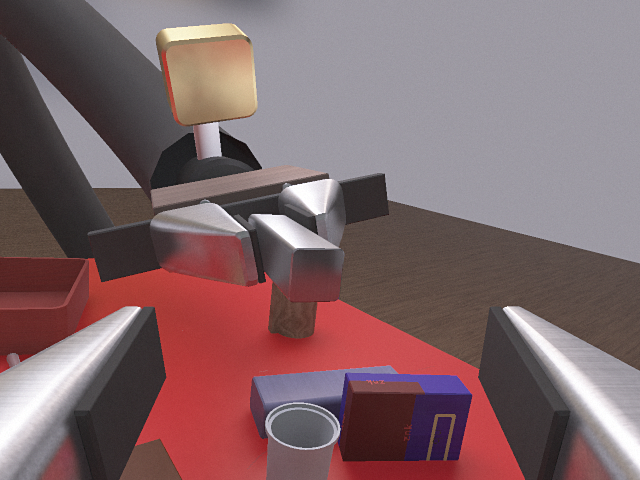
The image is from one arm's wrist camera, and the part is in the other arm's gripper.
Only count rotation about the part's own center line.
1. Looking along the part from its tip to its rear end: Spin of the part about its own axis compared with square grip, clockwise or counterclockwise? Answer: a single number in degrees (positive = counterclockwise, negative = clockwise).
-15
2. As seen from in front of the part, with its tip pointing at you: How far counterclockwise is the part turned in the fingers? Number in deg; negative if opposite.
-15
